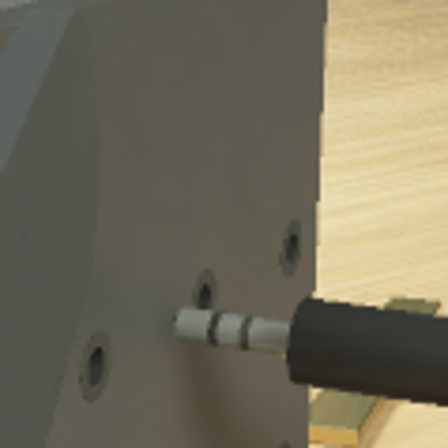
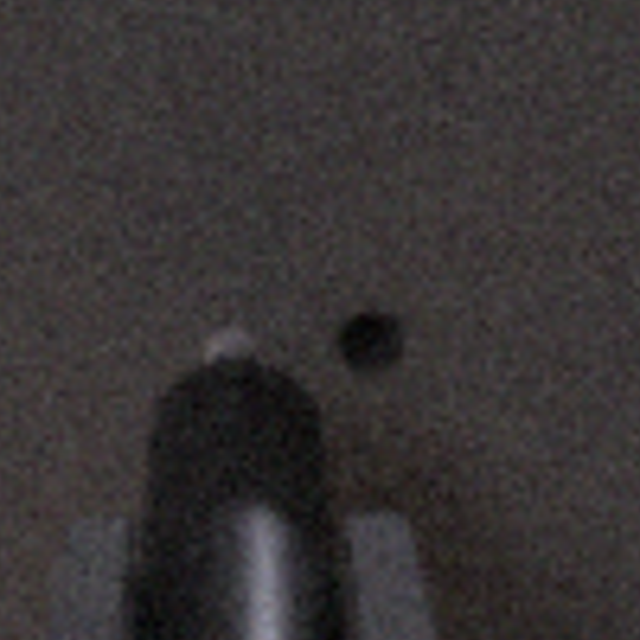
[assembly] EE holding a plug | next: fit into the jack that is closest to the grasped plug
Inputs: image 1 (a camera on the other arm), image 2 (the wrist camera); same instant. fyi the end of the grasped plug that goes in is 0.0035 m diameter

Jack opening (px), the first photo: (203, 301)
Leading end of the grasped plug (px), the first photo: (177, 323)
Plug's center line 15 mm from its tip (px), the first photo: (311, 342)
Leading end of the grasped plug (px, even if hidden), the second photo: (234, 354)
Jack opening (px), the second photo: (370, 343)
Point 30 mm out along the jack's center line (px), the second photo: (404, 550)
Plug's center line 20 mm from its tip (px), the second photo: (237, 484)
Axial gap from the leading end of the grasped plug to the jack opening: 0 mm
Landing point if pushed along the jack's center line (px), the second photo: (234, 354)
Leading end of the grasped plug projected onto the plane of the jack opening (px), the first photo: (176, 322)
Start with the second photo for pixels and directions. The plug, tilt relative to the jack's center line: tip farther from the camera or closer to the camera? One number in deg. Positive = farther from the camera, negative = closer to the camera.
0
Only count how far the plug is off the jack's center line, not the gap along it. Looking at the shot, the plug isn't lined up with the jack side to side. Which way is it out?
Left
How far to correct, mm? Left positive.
-8 mm
